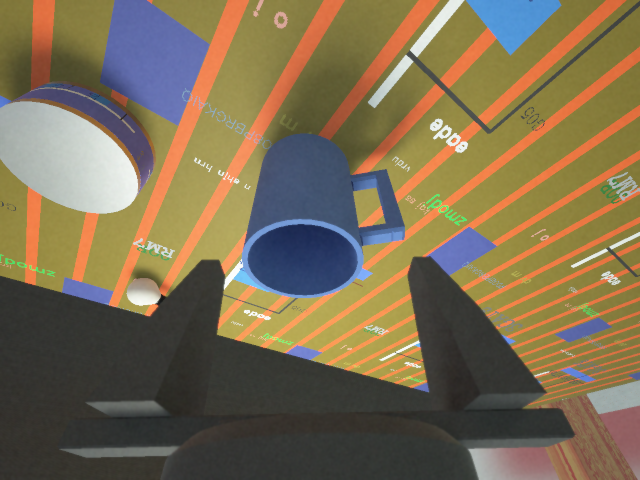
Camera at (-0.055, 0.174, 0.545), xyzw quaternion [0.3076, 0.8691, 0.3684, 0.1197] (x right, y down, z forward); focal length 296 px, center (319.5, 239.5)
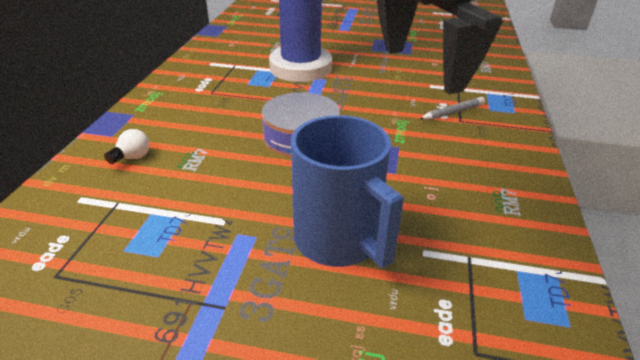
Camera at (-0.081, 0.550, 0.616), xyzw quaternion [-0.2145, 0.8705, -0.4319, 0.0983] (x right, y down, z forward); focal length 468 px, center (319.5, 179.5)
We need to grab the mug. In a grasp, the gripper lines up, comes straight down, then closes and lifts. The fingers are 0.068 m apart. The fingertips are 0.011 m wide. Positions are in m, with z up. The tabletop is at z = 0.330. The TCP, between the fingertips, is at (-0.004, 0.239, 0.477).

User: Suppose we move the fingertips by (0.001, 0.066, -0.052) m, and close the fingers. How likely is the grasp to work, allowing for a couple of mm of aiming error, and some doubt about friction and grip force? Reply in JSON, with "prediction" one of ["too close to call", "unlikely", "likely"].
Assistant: {"prediction": "too close to call"}

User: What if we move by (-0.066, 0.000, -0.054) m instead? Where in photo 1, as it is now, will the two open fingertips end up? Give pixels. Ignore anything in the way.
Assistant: (360, 90) and (531, 89)

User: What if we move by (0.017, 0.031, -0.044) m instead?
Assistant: (265, 244) and (389, 243)
